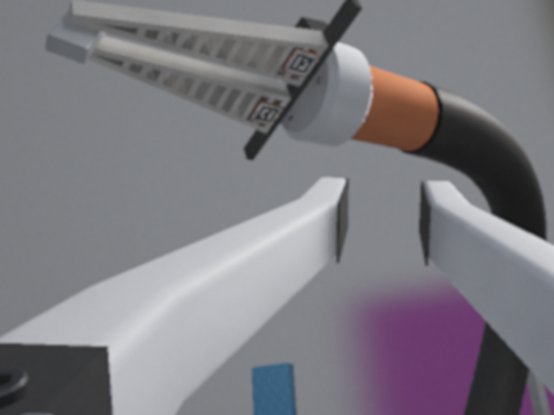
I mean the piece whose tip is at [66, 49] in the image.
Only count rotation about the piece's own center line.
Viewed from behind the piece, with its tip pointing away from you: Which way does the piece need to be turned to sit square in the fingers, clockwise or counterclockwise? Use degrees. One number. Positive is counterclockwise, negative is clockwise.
7.7

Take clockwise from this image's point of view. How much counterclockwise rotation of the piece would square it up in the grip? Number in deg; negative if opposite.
-7.7

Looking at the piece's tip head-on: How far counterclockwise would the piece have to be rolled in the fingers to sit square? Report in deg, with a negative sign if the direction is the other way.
-7.7

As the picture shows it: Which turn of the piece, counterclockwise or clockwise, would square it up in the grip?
Clockwise
